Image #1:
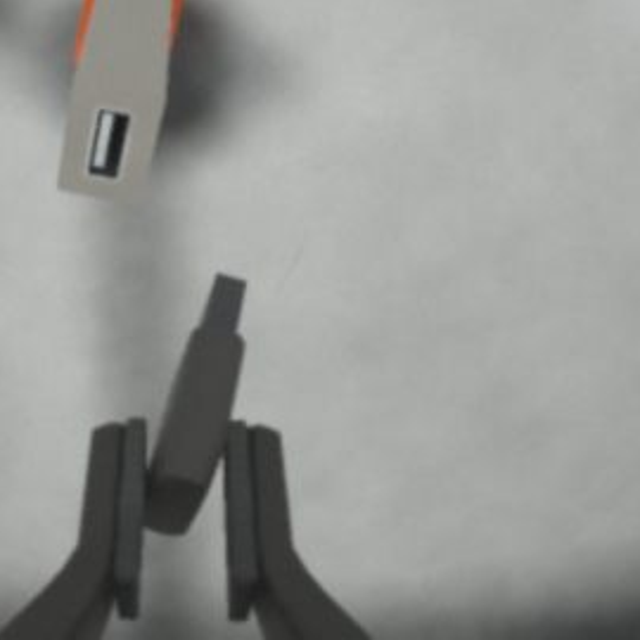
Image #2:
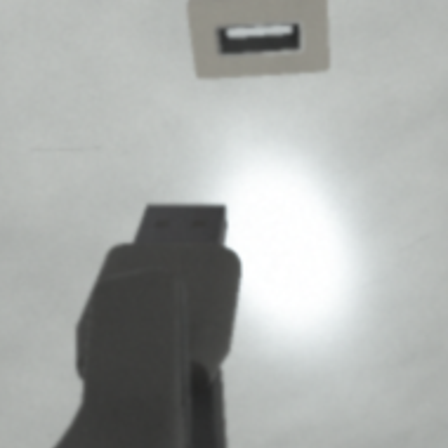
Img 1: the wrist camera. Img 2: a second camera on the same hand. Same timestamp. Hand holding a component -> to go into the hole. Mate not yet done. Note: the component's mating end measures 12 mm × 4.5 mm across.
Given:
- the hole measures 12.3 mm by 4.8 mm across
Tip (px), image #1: (222, 303)
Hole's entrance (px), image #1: (108, 145)
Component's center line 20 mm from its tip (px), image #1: (195, 414)
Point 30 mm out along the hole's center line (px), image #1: (85, 291)
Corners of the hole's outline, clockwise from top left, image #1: (99, 108), (131, 114), (117, 179), (86, 173)
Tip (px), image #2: (187, 215)
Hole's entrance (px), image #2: (259, 39)
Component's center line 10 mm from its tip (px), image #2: (176, 254)
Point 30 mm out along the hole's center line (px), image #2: (255, 169)
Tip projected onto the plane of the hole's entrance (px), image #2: (197, 145)
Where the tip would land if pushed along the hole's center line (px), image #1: (219, 225)
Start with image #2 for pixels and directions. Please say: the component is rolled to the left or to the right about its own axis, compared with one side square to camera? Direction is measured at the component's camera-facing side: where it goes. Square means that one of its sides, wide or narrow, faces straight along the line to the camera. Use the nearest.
Left
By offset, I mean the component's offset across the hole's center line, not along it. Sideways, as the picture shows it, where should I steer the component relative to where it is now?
Further right
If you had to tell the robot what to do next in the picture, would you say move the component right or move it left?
I'd say move it right.
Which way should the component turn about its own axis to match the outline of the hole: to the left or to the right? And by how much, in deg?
0°
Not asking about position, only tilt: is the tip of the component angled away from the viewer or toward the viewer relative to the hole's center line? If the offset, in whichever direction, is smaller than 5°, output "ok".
Away
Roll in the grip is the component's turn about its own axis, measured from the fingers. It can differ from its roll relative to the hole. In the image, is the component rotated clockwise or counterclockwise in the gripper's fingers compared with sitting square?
clockwise
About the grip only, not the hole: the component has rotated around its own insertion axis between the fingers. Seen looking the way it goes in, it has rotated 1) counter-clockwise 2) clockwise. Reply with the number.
2
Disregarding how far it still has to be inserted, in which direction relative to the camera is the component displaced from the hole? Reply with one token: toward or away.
away
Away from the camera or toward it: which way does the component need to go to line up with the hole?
toward
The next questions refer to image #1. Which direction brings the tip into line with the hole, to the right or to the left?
Left
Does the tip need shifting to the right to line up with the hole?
No
